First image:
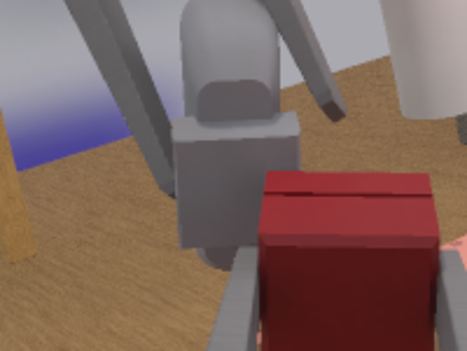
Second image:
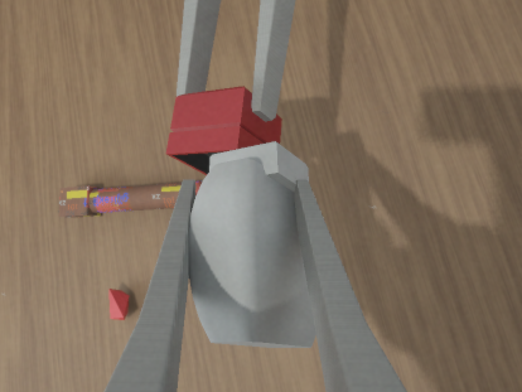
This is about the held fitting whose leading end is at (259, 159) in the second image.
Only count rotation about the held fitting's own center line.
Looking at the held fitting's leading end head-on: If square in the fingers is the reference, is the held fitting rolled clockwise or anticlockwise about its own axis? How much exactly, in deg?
clockwise, 30°

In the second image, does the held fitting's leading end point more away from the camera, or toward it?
away

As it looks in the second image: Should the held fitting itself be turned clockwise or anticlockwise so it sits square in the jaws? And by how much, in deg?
clockwise, 30°
